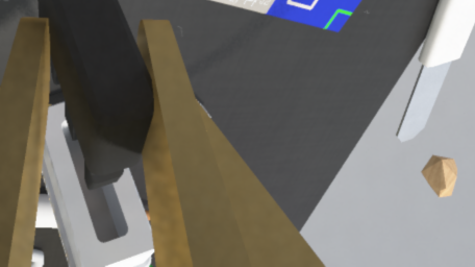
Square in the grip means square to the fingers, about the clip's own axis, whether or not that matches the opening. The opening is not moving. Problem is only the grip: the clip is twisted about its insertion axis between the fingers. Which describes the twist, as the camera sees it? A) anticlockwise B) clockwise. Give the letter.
A
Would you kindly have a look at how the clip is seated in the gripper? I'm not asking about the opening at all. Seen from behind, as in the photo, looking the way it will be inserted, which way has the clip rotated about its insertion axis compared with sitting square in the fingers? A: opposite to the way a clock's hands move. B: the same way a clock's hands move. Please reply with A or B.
A
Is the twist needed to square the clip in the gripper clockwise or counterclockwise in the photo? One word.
clockwise
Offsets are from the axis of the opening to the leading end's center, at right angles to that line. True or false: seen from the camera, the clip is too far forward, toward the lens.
False
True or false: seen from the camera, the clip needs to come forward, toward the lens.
True
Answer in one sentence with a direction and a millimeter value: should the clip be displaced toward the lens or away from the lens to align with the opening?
It should be displaced 3 mm toward the lens.
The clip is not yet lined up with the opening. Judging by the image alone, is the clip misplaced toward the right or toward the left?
Toward the left
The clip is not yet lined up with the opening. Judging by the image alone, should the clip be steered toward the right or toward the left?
Toward the right
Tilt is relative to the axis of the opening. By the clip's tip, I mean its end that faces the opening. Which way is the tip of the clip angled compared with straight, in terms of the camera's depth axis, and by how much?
Toward the camera, 2°
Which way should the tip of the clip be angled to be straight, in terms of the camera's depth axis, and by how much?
Away from the camera, 2°
